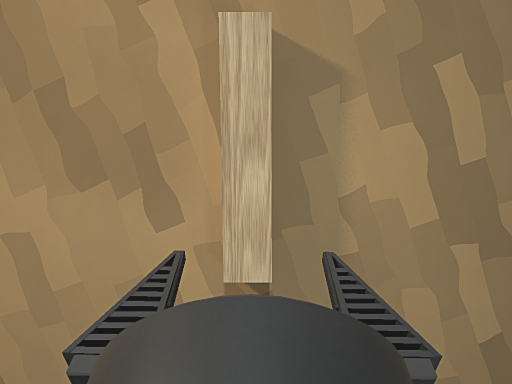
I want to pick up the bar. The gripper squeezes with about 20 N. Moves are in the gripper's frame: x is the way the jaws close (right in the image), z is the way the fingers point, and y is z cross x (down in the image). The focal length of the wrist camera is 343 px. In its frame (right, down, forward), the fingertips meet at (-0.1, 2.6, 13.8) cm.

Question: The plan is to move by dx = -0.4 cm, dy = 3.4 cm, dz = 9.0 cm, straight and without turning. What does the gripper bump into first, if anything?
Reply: The table

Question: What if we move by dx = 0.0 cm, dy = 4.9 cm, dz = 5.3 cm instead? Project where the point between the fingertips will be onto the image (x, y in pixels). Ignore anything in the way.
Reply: (254, 256)

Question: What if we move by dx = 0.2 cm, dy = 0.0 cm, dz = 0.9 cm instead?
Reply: (257, 240)
